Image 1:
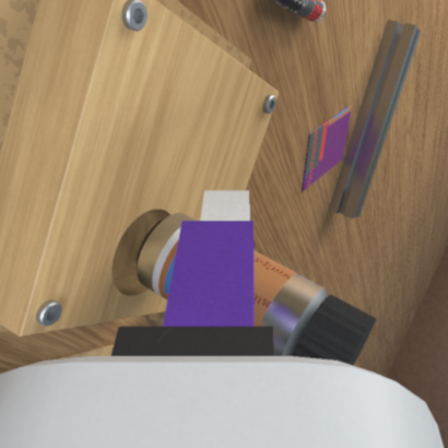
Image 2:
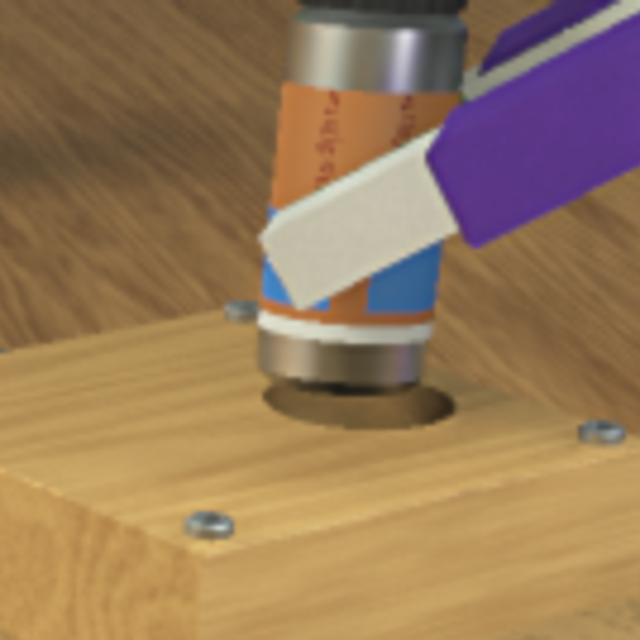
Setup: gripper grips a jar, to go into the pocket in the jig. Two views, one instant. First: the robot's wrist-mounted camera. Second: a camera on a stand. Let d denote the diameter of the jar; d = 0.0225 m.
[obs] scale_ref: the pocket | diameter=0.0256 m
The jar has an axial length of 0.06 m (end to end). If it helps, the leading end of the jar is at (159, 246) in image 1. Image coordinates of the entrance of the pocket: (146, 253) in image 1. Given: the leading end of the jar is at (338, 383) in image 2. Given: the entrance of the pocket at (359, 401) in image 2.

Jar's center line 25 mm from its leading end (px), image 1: (234, 289)
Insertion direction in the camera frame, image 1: [-0.84, -0.36, 0.40]
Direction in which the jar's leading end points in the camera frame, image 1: [-0.84, -0.45, 0.31]
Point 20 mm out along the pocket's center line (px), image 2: (374, 251)
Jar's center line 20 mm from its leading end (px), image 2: (355, 229)
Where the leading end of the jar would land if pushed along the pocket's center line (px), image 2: (336, 402)
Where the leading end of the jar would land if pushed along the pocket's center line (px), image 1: (152, 243)
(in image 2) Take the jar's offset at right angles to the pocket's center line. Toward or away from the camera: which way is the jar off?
Toward the camera
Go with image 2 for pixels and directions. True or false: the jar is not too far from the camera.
True
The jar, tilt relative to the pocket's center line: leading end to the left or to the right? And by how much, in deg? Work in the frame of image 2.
0.7° left
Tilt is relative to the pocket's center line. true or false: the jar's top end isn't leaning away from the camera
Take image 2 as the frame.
false
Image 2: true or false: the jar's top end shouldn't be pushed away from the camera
true
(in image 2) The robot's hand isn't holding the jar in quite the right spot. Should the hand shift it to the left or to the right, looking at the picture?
It should shift it to the right.
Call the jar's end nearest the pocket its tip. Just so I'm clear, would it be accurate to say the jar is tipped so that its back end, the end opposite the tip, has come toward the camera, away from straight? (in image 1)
No
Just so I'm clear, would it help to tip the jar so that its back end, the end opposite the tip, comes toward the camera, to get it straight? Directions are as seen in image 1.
Yes
